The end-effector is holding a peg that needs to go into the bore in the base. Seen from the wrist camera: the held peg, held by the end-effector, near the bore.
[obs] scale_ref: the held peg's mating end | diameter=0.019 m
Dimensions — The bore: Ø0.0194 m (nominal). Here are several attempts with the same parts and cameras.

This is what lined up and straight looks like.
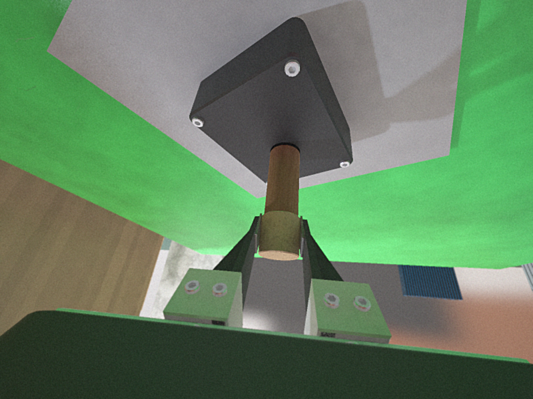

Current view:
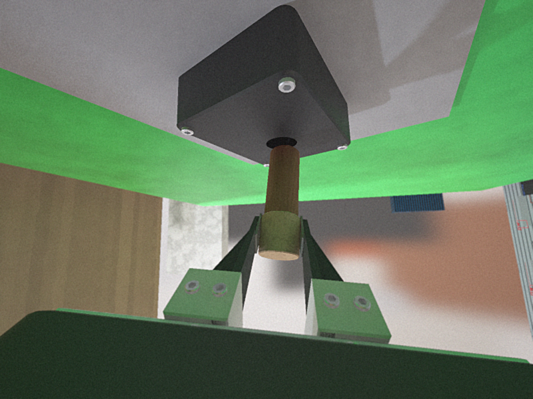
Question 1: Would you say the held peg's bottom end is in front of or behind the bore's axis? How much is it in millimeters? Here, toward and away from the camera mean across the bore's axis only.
behind, 5 mm
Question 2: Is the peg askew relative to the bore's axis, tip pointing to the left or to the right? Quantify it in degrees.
right, 5.0°

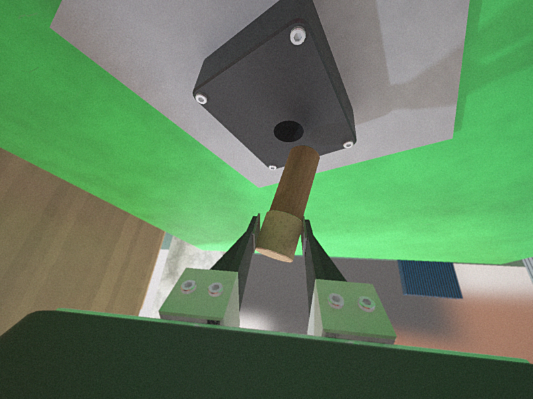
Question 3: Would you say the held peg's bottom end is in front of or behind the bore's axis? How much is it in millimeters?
behind, 5 mm
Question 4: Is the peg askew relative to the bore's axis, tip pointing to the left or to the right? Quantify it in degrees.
right, 13.7°

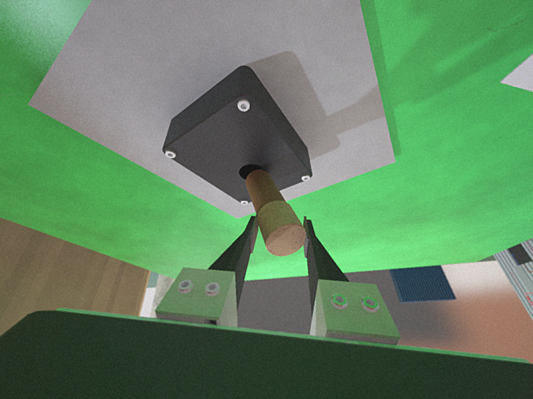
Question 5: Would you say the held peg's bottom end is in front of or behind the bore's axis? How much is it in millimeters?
behind, 4 mm
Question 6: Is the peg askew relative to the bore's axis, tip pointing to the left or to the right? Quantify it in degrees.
left, 11.4°

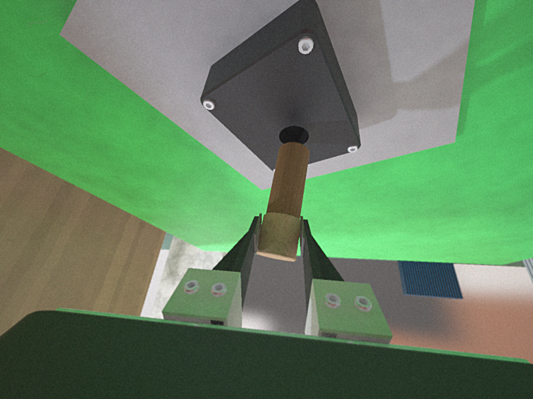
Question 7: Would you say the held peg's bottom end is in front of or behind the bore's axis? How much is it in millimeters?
in front, 2 mm
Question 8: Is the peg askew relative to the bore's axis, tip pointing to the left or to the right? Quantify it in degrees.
right, 6.5°

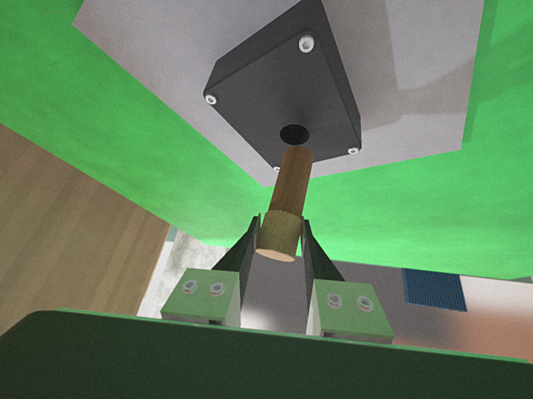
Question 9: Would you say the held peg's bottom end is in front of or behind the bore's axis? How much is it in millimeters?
behind, 3 mm
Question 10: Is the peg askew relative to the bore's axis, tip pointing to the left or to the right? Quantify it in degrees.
right, 5.8°

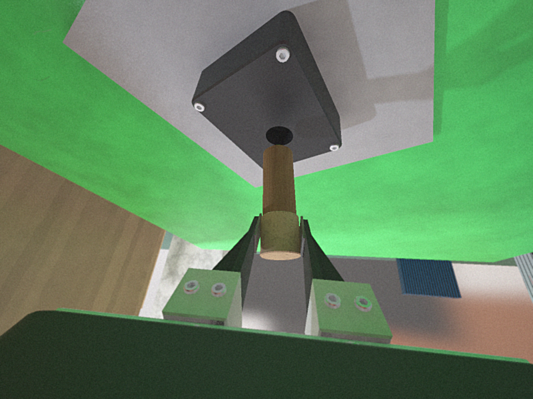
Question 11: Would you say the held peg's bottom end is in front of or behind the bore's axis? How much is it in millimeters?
in front, 5 mm
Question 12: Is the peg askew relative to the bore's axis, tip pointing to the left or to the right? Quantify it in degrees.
left, 5.0°

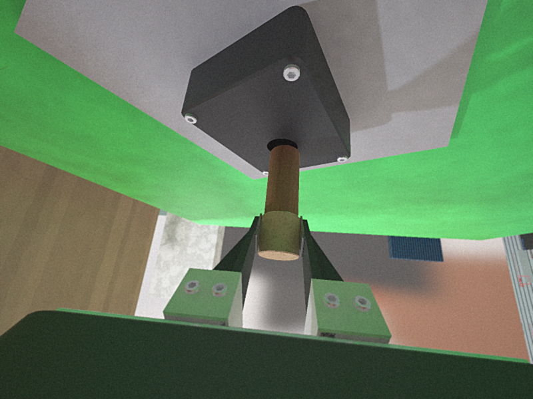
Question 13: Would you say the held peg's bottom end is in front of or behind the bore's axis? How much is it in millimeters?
behind, 4 mm
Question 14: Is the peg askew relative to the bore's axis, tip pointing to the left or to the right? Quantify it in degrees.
left, 0.2°
